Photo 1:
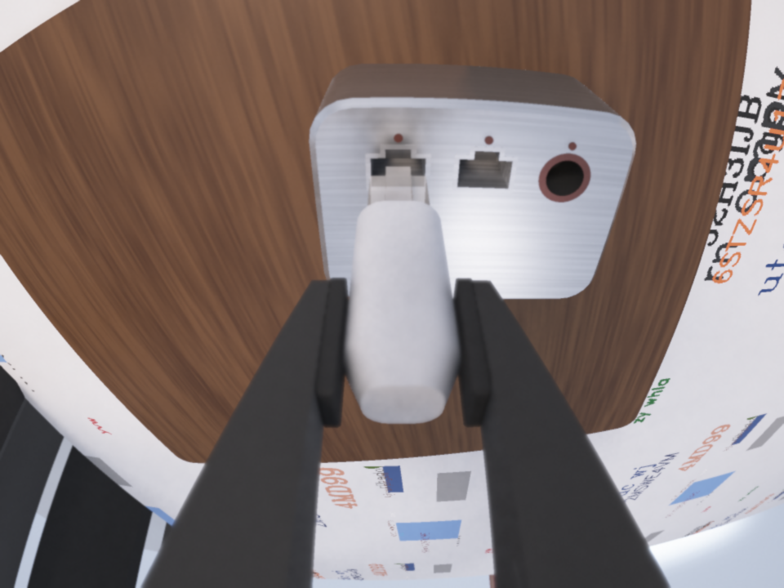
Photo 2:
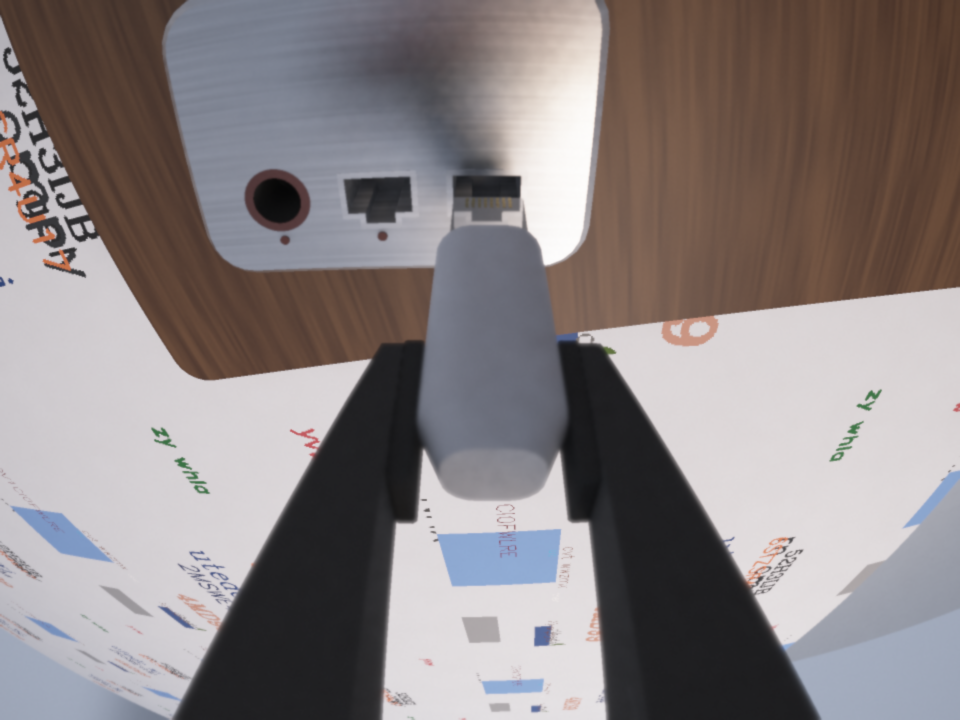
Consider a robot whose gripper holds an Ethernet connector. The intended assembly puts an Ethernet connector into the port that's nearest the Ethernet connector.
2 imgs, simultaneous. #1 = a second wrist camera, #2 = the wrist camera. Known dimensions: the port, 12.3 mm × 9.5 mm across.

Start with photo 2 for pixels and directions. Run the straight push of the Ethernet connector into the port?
Yes. It's lined up and straight, so slide it straight in.
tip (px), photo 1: (397, 188)
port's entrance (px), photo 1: (398, 172)
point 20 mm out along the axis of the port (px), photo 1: (399, 221)
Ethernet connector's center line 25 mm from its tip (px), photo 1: (399, 263)
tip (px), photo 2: (488, 214)
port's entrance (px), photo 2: (486, 193)
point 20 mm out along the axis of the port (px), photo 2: (488, 250)
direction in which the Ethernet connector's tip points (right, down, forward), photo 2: [0.00, -0.68, 0.73]
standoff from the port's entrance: 7.9 mm
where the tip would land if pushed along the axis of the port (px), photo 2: (487, 194)
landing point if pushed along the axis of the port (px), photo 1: (397, 171)
